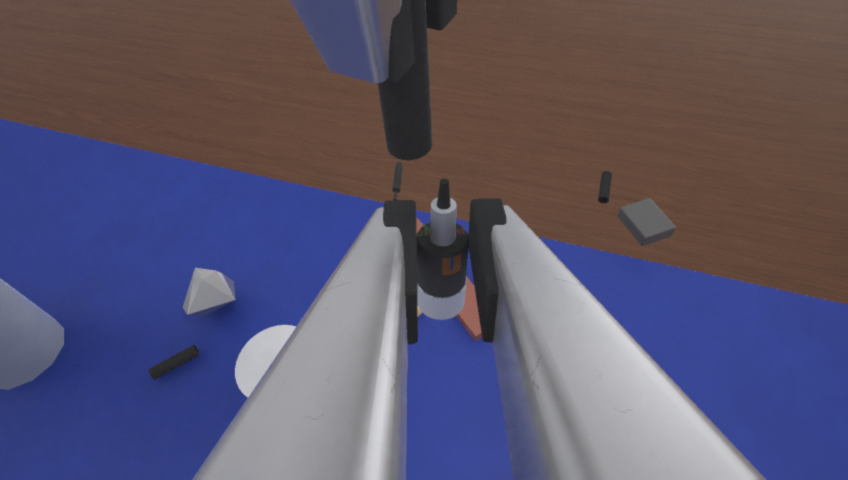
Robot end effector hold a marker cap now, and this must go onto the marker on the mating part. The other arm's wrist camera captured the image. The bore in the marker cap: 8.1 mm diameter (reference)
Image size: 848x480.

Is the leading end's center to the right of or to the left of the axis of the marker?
left
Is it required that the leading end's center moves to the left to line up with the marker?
no
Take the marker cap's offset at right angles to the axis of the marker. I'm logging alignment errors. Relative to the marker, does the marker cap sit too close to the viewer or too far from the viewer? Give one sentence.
It sits too far from the viewer.
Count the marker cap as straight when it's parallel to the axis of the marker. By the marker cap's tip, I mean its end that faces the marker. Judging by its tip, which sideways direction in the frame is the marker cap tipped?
Right
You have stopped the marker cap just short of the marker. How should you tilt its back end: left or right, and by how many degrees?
Right, 2°
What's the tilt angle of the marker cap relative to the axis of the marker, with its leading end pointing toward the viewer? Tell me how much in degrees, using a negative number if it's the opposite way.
-7
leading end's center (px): (409, 145)
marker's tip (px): (444, 181)
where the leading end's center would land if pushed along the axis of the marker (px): (410, 154)
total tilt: 7 deg
